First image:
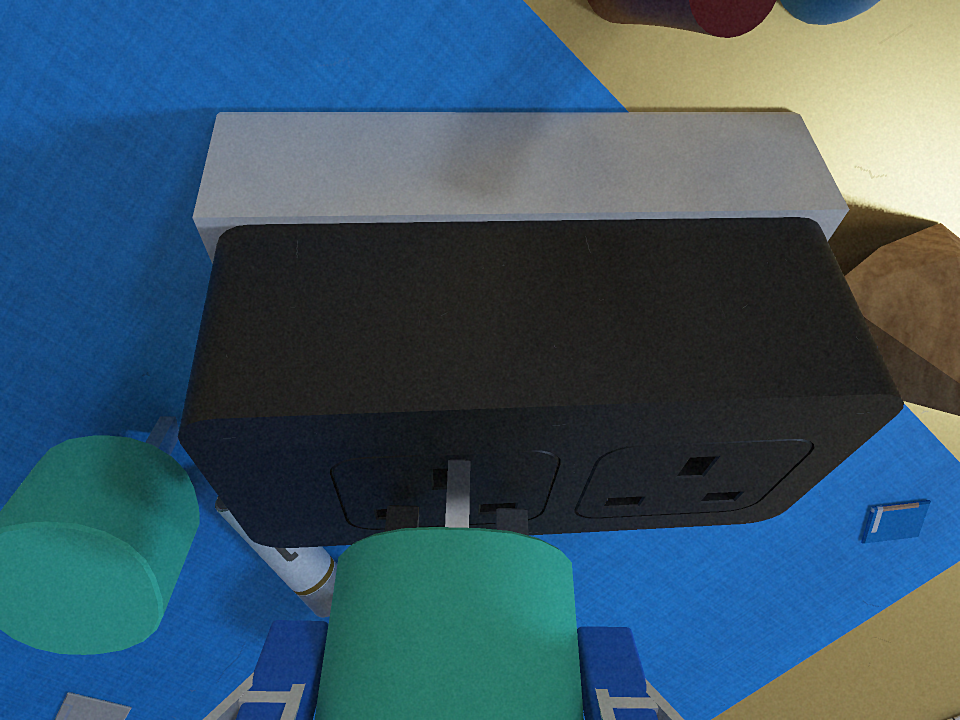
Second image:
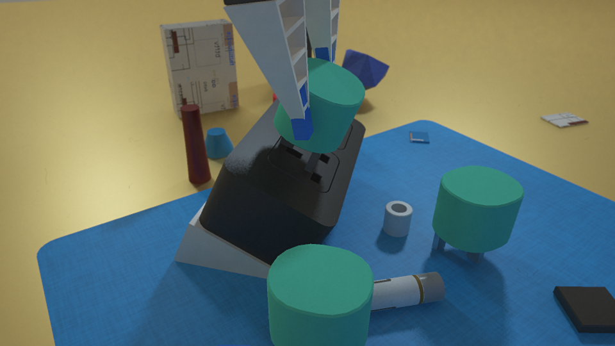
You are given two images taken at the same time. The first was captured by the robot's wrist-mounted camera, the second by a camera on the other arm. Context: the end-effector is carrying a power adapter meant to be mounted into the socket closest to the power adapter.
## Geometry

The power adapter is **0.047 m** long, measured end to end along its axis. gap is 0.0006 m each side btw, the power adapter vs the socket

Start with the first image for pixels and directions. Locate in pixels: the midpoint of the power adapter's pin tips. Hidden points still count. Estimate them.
(458, 488)

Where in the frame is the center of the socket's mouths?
(446, 494)

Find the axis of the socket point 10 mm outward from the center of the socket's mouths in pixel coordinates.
(448, 542)

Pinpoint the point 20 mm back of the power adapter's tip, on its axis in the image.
(454, 591)

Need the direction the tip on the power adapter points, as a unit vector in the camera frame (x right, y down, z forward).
[0.00, -0.78, 0.63]

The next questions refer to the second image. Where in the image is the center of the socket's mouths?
(305, 159)

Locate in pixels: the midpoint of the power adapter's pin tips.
(298, 150)

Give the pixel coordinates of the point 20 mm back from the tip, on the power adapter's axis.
(311, 122)

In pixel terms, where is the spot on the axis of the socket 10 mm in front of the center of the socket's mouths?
(313, 145)

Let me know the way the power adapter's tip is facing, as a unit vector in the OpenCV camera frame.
[-0.34, 0.70, 0.63]

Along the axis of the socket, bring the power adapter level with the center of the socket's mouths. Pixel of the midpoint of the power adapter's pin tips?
(297, 152)

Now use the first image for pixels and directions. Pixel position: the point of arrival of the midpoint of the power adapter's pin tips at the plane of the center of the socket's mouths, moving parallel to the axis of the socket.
(458, 482)

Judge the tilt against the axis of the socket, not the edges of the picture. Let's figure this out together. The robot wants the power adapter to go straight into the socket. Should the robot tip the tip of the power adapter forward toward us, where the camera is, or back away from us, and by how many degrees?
Forward toward us, 5 degrees.

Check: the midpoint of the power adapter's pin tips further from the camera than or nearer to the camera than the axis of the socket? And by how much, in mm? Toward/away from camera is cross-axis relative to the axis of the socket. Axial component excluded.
Nearer, 6 mm

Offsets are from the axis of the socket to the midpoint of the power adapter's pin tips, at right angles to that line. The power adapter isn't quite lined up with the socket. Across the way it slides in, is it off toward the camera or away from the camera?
toward

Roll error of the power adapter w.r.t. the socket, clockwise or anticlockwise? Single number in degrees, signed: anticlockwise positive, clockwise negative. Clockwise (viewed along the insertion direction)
0

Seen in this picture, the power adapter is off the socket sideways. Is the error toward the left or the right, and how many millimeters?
Toward the right, 2 mm

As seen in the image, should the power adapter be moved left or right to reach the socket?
Left

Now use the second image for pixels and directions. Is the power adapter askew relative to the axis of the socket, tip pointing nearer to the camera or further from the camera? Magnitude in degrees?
Further, 5°

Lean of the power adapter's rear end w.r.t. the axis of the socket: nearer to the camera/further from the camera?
Nearer
